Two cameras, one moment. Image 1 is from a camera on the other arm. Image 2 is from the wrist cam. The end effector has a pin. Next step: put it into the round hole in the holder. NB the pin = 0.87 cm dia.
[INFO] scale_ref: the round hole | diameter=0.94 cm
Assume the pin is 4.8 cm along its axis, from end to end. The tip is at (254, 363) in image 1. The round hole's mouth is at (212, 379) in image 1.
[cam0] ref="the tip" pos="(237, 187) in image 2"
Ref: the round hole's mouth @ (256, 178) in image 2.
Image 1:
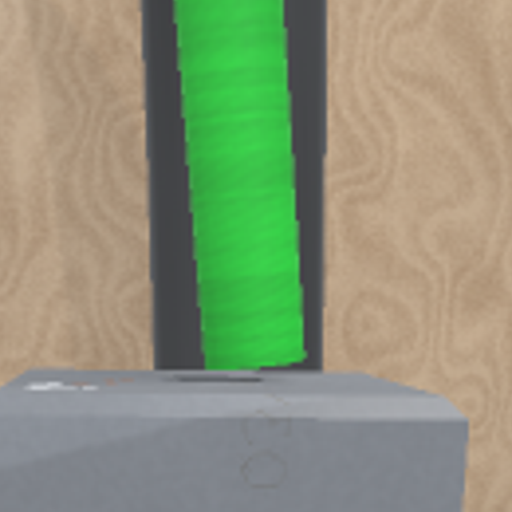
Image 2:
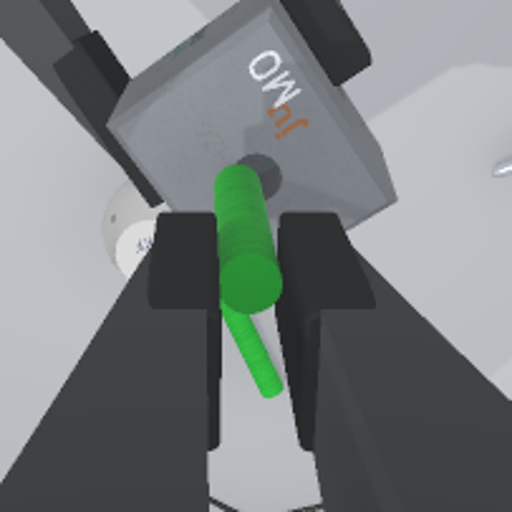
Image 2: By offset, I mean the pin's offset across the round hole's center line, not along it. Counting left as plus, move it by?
-3.4 mm

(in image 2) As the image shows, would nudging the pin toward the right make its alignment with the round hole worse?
No

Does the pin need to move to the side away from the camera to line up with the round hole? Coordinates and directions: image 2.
No

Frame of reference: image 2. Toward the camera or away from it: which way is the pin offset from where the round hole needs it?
Away

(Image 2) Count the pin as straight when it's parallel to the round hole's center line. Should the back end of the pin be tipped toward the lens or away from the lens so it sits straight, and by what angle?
Away from the lens, 6°
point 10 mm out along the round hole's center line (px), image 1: (215, 260)
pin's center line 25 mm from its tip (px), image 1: (232, 50)
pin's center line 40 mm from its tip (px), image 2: (247, 263)
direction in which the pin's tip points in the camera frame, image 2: [0.01, -0.38, 0.92]
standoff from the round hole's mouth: 1.5 mm
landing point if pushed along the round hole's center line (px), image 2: (237, 184)
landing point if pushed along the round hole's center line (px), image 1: (254, 380)
